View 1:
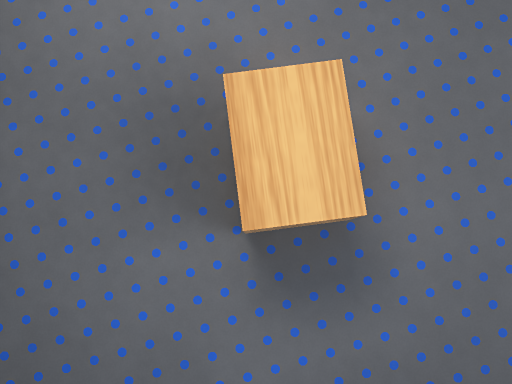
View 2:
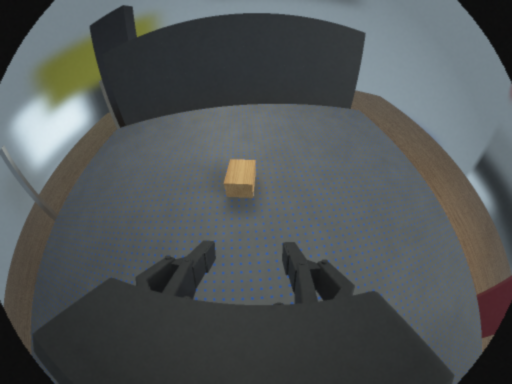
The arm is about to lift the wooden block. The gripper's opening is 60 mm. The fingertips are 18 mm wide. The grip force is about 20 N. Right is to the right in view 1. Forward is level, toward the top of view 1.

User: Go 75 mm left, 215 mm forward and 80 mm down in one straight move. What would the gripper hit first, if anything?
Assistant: The wooden block
